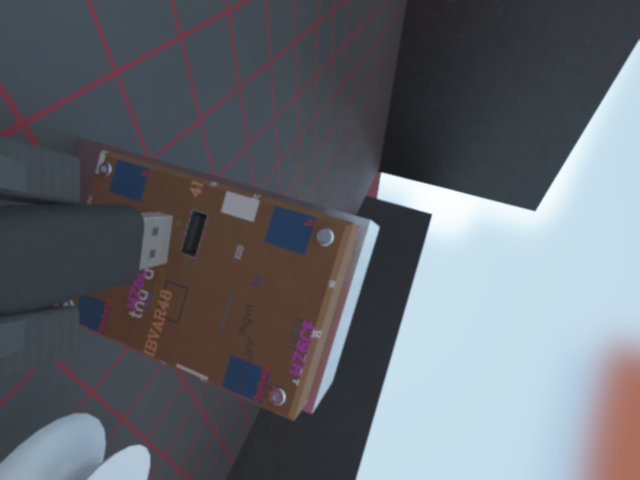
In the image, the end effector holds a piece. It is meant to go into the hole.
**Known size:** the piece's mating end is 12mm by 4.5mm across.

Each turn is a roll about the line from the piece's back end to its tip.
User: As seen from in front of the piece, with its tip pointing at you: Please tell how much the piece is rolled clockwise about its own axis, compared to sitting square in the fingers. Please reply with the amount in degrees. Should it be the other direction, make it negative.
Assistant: -15

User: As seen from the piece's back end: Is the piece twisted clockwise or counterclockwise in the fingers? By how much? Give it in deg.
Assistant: clockwise, 15°
